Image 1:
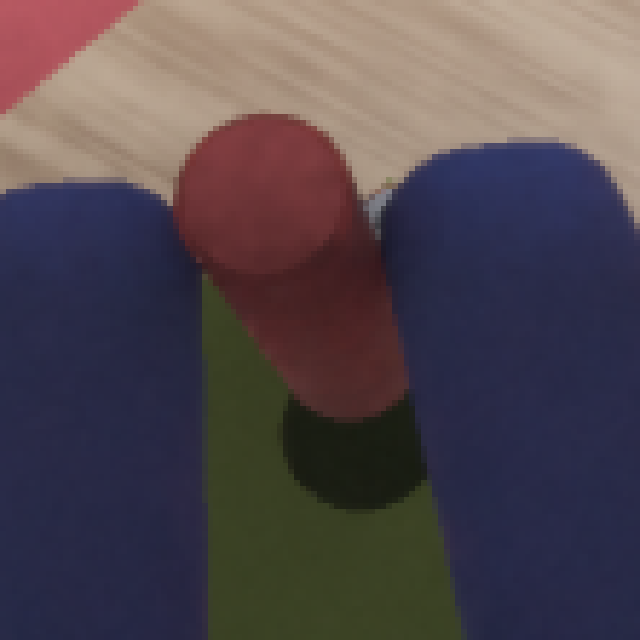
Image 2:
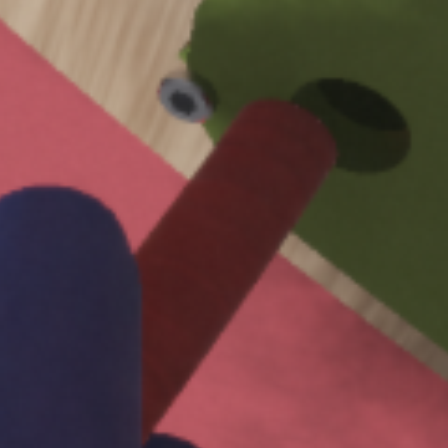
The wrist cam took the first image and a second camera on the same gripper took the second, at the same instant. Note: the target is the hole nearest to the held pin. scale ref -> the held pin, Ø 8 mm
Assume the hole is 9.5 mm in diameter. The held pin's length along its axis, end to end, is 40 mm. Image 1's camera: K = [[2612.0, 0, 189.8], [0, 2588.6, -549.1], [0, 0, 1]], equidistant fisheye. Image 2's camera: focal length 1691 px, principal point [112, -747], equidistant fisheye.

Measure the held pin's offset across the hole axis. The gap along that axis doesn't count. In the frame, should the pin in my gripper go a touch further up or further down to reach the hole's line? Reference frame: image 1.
down
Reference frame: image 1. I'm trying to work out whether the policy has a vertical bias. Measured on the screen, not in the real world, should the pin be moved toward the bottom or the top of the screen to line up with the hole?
Bottom
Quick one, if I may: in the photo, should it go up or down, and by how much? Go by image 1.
Down, 4.6 mm
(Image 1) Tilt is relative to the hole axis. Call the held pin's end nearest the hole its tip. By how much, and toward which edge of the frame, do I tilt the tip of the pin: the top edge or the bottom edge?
2.4° toward the top edge
